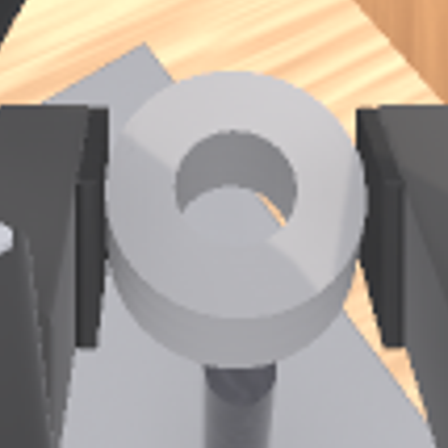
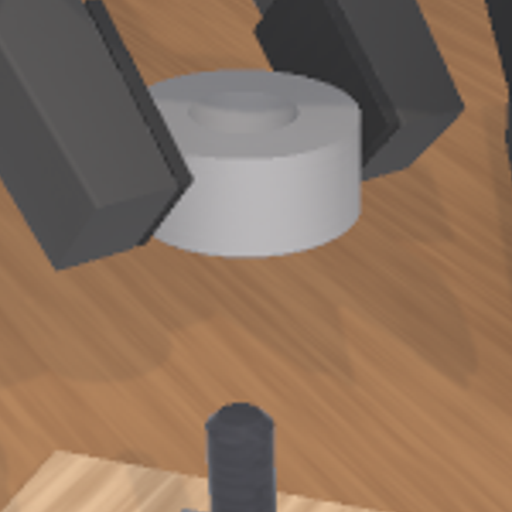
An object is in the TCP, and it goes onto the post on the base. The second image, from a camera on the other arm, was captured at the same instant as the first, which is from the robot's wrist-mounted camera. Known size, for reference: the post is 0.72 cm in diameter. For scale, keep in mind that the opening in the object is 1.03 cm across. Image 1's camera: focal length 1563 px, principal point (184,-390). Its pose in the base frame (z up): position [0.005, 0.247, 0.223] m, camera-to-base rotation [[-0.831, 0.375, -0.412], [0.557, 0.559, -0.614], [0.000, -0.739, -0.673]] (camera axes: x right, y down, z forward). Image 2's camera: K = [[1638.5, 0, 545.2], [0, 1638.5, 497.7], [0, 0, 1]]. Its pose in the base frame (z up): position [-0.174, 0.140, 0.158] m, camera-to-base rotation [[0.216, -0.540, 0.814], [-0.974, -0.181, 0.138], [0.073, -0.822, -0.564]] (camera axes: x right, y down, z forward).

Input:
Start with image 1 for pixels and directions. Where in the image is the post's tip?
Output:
(240,361)

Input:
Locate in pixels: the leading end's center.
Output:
(232,241)

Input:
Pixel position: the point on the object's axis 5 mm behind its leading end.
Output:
(233,214)

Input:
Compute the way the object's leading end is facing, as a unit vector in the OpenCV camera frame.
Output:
[-0.01, 0.74, 0.67]

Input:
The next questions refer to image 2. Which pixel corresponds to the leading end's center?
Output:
(247,208)

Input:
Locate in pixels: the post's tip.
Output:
(239,414)

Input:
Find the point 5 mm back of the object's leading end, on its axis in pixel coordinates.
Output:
(245,160)

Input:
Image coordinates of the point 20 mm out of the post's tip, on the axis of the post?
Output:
(233,241)

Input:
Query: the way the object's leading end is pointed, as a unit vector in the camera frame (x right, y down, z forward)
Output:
[-0.07, 0.82, 0.57]

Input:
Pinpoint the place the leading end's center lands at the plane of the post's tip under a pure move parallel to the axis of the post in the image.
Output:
(254,413)

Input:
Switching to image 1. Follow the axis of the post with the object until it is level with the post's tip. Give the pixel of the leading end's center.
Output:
(227,353)

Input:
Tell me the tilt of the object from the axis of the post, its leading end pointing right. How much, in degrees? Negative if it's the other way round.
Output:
-1

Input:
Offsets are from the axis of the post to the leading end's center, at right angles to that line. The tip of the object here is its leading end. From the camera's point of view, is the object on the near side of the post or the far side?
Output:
The far side.

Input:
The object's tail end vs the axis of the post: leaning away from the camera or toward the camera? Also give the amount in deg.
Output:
0 degrees

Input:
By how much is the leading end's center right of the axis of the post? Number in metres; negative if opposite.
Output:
-0.0014

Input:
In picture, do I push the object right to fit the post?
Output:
Yes
